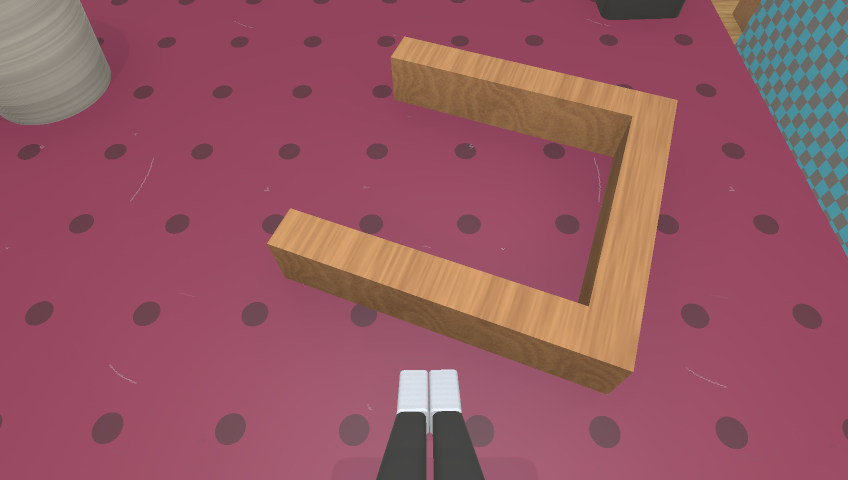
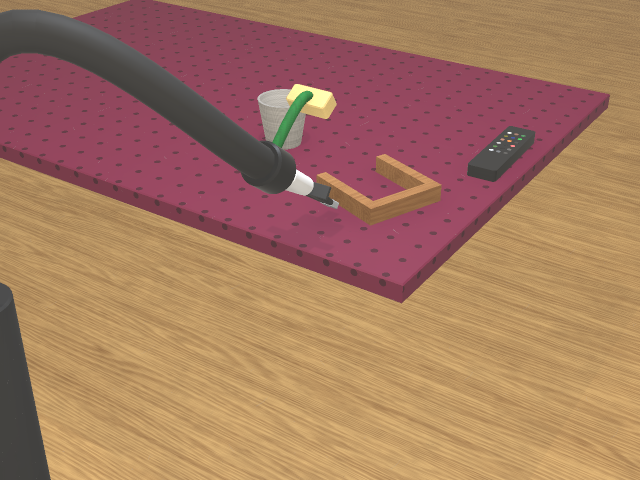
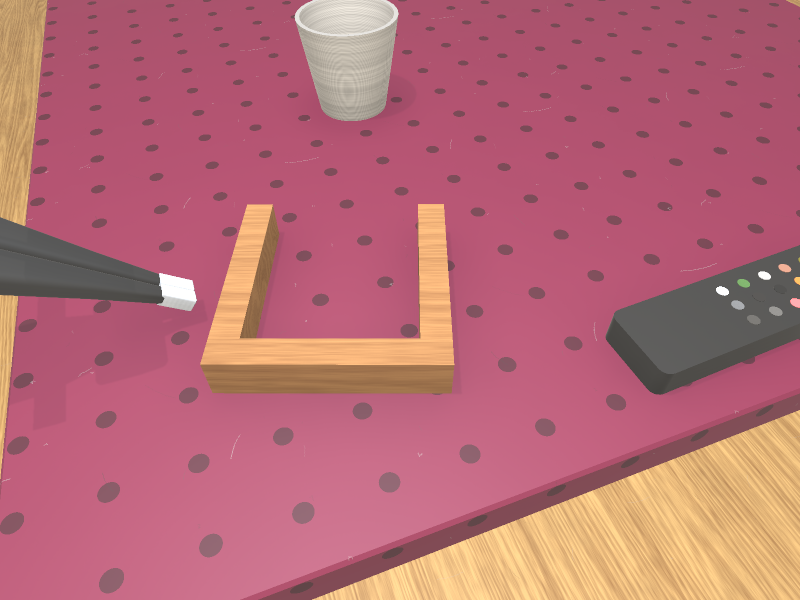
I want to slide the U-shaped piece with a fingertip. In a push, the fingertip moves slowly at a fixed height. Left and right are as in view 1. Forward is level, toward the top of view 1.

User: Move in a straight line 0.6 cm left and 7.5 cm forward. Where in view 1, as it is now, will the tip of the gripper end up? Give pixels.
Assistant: (413, 201)

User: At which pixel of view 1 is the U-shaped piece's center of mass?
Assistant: (523, 195)

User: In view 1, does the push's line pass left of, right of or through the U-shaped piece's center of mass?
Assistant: Left of it

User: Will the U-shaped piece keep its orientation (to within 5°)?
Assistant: No.
